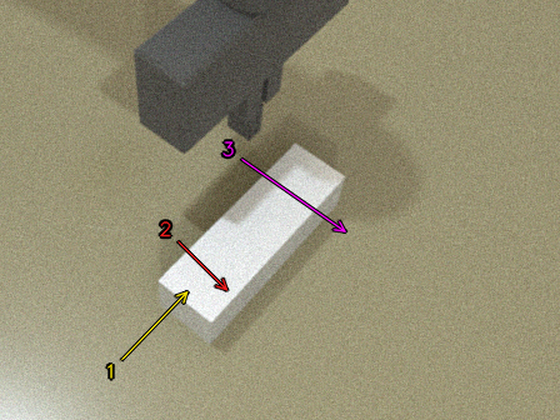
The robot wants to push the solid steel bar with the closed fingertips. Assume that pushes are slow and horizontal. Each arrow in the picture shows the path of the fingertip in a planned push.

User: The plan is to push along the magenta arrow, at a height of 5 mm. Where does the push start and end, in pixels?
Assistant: From (241, 159) to (344, 231)

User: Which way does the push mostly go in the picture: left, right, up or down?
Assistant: right

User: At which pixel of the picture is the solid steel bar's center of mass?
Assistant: (254, 239)

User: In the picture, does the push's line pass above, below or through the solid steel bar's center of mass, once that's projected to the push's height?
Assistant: Above it

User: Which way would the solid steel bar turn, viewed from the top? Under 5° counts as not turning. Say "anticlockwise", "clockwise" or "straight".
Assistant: clockwise
